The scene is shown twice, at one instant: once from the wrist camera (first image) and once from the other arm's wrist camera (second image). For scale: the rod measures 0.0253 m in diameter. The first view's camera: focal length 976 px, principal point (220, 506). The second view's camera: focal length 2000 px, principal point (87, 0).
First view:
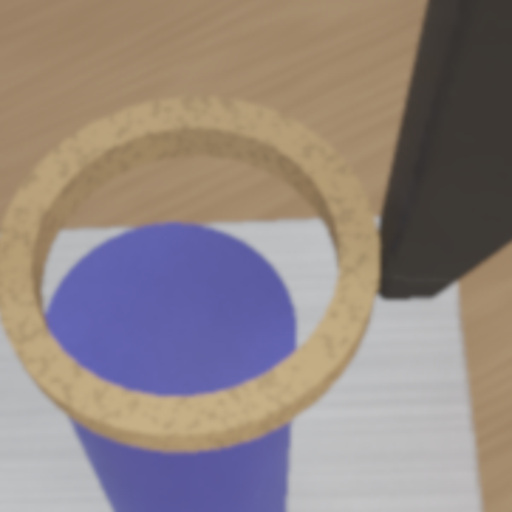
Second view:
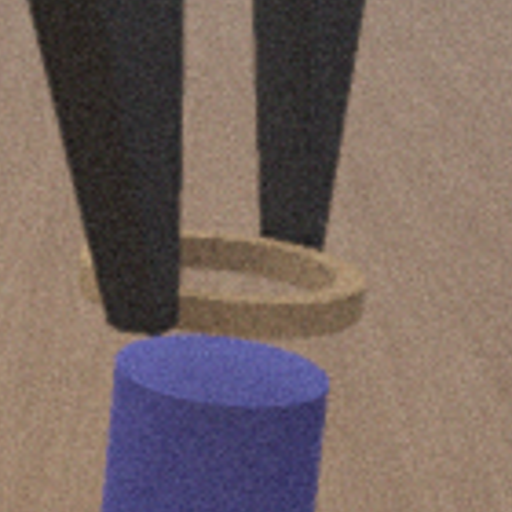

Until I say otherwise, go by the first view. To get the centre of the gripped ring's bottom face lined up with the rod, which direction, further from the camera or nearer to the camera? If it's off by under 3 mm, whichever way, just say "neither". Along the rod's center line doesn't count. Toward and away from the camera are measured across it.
neither
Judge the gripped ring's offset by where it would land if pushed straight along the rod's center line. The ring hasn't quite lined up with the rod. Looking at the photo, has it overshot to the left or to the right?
It has overshot to the right.
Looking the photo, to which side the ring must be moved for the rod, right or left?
Left
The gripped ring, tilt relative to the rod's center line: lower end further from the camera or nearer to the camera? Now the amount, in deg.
0.6 degrees further
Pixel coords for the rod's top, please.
(169, 331)
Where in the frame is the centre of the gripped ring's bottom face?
(188, 280)
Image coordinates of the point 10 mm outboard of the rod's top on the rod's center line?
(158, 276)
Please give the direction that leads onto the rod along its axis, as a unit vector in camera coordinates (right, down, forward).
[0.05, 0.32, 0.95]
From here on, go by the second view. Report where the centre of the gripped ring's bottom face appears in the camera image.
(219, 297)
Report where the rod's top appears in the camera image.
(221, 369)
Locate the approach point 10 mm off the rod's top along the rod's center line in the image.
(230, 287)
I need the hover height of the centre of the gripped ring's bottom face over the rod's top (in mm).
9.3
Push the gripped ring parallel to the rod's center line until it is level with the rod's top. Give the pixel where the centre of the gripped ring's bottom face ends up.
(211, 374)
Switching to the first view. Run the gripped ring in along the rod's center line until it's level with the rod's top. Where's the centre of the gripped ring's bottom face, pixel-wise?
(196, 331)
